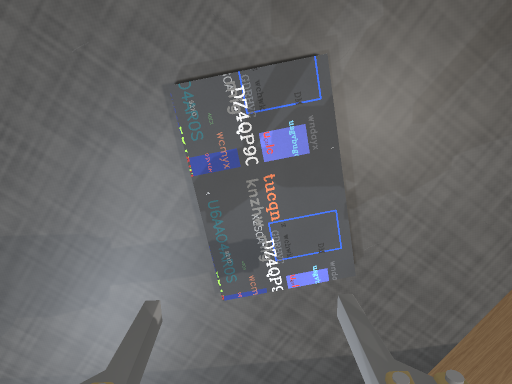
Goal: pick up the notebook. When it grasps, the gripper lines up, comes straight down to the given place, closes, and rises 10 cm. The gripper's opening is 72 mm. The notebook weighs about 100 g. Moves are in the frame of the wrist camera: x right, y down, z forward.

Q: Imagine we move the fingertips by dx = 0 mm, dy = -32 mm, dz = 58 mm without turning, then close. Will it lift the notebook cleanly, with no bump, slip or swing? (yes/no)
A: no
